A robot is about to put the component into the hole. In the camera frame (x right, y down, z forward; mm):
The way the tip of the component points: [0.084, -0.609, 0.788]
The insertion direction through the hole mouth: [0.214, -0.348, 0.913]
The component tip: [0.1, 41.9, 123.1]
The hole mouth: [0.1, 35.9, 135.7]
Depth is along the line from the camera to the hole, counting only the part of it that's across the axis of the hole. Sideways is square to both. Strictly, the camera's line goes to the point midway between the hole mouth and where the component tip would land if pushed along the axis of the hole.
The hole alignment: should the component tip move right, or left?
left
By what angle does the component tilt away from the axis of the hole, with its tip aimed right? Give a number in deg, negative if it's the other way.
-11
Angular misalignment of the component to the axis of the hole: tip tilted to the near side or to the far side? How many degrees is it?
near side, 14°
